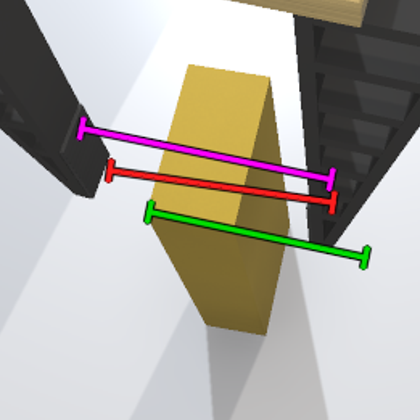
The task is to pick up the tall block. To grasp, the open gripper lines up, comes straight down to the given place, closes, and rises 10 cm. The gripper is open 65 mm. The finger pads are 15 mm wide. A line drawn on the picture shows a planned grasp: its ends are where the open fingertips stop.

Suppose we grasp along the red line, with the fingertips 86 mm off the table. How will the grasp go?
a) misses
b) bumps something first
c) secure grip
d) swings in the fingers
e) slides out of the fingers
c
